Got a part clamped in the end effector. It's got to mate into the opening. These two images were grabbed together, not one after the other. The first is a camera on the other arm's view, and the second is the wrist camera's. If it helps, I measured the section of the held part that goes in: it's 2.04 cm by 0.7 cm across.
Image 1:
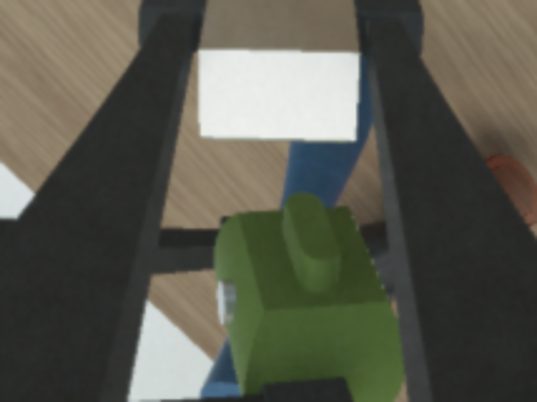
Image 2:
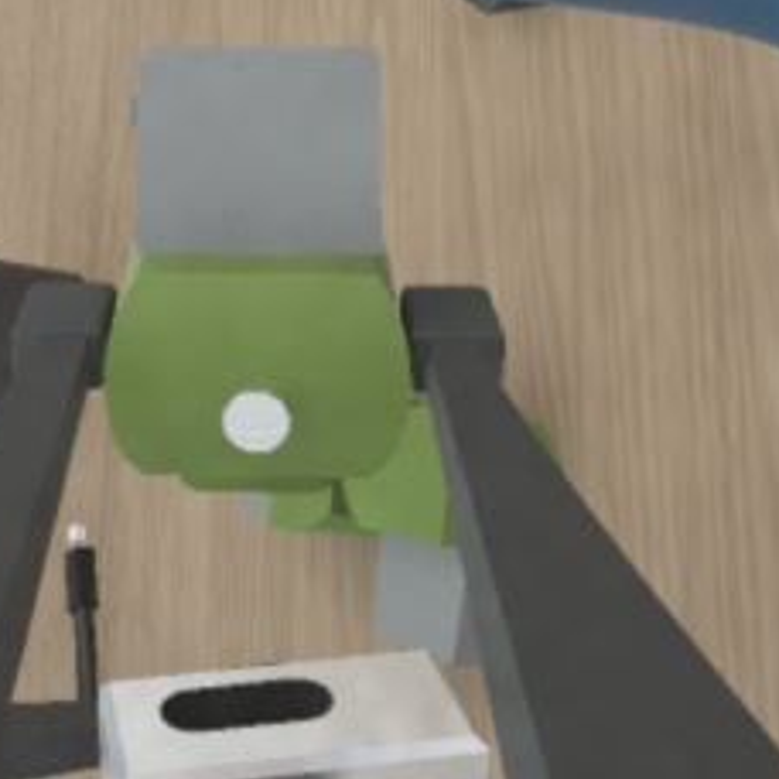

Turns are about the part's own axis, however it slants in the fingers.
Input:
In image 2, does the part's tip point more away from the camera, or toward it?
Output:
Away
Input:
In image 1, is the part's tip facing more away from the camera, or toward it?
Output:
Toward
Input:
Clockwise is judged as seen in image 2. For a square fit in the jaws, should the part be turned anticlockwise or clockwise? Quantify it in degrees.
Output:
0 deg
